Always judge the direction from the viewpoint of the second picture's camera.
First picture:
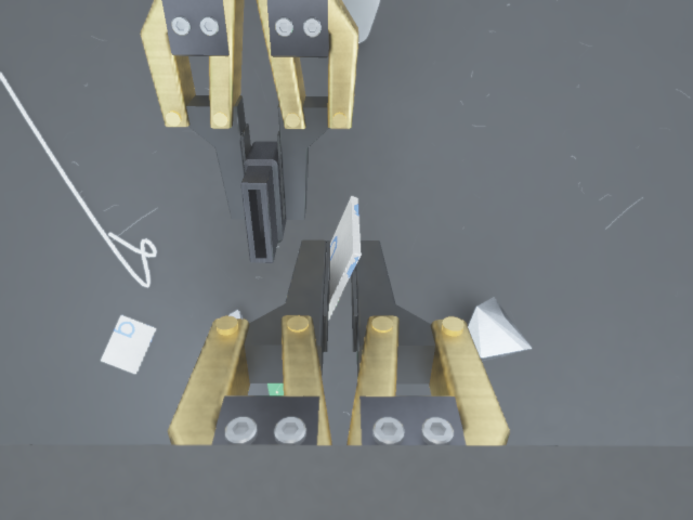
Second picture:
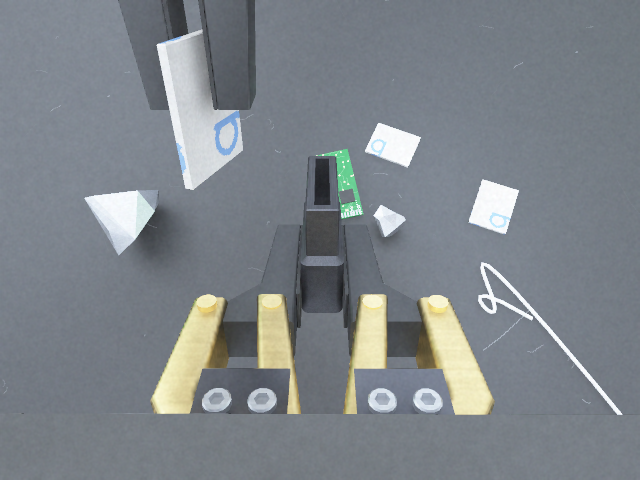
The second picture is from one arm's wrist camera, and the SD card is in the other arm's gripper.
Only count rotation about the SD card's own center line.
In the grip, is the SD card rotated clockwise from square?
yes
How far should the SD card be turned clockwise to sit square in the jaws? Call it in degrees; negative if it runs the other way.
-21
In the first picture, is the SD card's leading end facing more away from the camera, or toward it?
away
